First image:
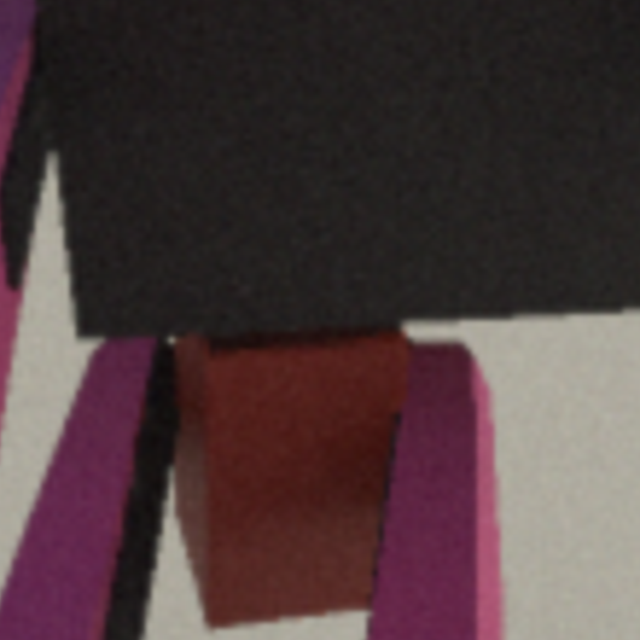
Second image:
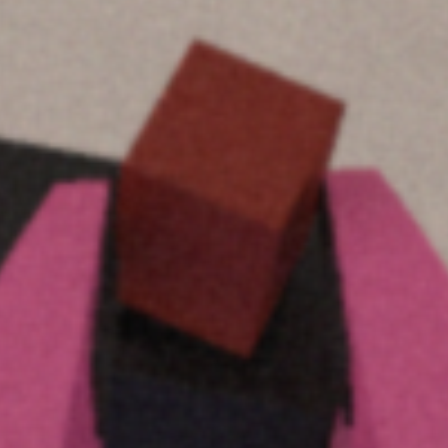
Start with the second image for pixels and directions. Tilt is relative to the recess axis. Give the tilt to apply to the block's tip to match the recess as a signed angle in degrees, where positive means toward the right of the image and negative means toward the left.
+4°

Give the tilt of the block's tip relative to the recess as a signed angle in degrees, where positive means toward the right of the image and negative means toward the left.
-4°

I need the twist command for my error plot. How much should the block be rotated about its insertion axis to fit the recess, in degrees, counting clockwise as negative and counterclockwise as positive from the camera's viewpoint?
13°

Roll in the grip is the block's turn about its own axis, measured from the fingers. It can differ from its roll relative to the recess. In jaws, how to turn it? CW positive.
-26°

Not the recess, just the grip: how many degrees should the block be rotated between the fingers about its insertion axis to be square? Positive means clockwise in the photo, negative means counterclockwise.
-26°

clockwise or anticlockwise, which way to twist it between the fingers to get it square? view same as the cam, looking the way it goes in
anticlockwise
